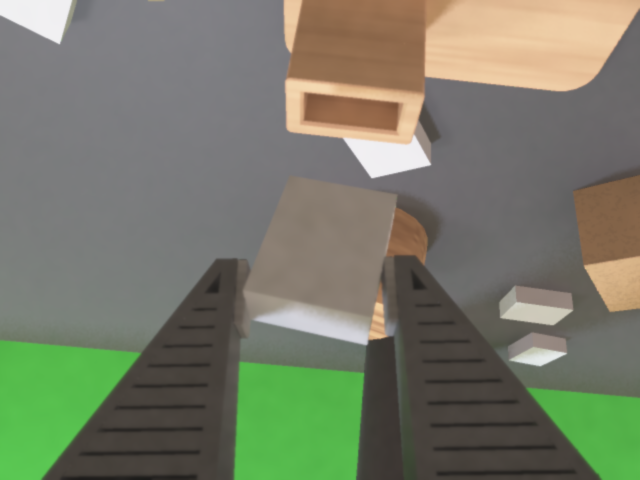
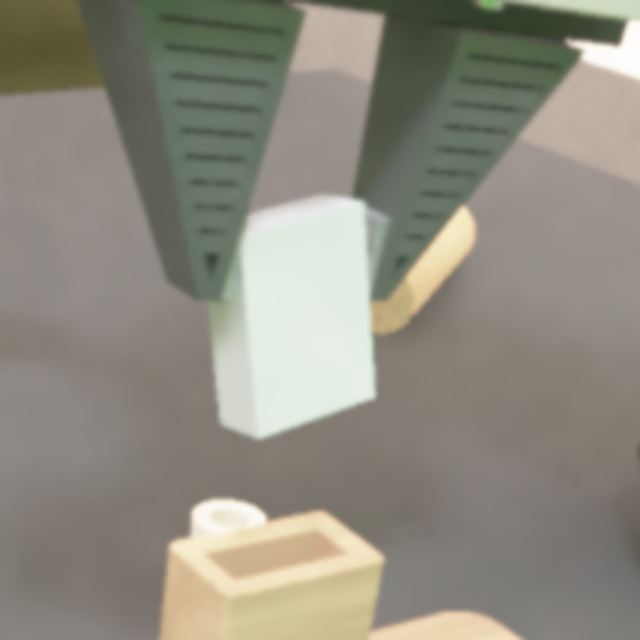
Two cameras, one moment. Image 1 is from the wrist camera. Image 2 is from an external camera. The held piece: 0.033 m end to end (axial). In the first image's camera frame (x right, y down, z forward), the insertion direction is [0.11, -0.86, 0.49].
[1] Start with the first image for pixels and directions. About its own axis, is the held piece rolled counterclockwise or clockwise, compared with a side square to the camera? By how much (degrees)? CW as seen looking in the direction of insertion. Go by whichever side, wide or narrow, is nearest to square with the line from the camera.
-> 9° counterclockwise

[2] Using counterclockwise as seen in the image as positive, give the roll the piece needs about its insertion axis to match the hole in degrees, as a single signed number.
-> -3

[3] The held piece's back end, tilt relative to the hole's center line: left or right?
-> left

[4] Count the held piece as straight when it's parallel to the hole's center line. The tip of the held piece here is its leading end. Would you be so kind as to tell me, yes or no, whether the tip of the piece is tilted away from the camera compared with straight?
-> Yes
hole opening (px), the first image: (351, 114)
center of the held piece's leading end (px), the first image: (341, 200)
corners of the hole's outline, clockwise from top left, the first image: (303, 94), (403, 105), (396, 133), (303, 123)
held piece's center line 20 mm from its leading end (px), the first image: (321, 266)
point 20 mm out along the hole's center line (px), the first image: (344, 176)
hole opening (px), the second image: (278, 550)
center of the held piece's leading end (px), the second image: (298, 410)
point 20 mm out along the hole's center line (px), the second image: (292, 448)
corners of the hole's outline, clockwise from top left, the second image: (202, 549), (317, 524), (352, 551), (235, 577)
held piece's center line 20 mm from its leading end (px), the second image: (289, 295)
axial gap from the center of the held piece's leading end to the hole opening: 27.2 mm
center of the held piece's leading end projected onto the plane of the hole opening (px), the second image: (277, 550)
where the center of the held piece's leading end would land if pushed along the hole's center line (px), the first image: (351, 114)
